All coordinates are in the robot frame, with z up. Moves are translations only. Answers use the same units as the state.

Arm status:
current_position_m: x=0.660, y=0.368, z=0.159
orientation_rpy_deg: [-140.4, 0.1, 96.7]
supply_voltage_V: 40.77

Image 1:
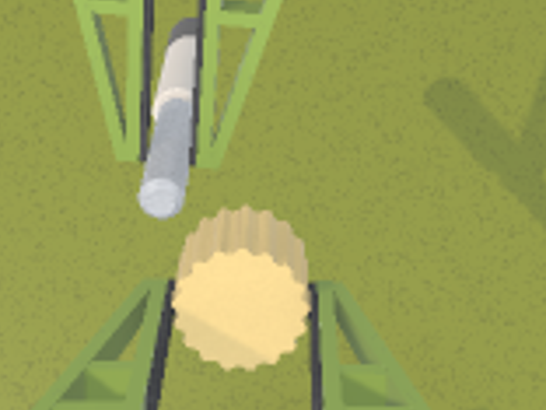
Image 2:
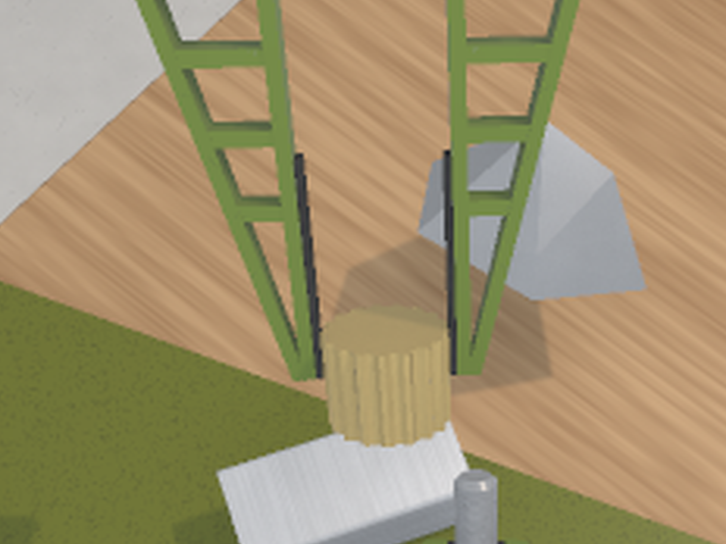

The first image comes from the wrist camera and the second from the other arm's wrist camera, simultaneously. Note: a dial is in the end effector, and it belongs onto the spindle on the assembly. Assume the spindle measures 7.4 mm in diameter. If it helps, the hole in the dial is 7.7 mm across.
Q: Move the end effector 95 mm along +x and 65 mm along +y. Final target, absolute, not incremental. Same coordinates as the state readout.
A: x=0.755, y=0.433, z=0.159
